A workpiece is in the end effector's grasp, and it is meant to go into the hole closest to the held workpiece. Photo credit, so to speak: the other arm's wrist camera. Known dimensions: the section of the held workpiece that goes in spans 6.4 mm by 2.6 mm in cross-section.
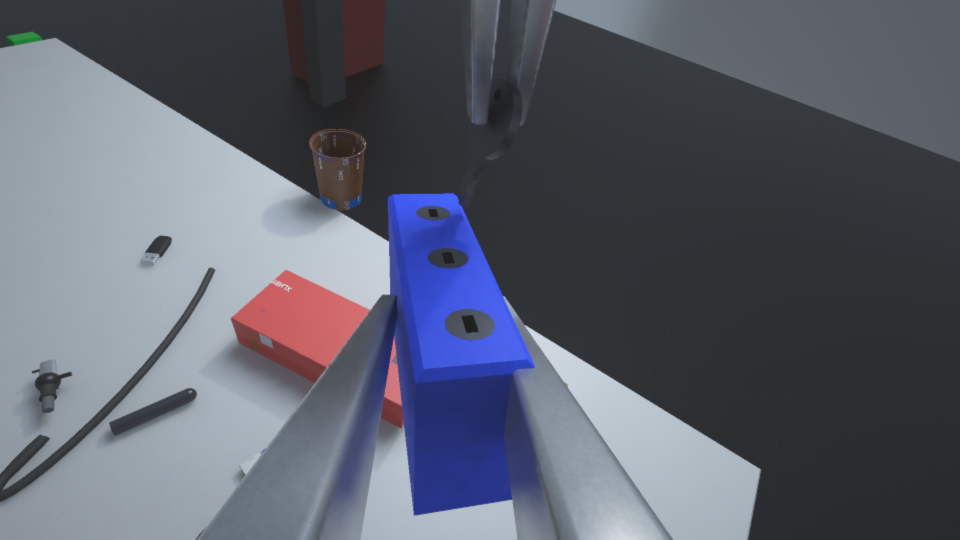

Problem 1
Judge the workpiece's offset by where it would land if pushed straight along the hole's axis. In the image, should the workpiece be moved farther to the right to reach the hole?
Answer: No

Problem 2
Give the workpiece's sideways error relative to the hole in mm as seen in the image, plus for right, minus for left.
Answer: +10.4 mm

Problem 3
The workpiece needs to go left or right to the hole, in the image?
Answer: Left

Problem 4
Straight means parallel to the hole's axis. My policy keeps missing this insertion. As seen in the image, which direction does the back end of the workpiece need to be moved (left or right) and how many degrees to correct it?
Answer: Left, 15.7 degrees

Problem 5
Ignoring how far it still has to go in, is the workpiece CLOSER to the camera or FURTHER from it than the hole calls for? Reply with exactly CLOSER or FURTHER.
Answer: FURTHER

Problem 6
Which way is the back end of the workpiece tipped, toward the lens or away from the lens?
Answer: Away from the lens
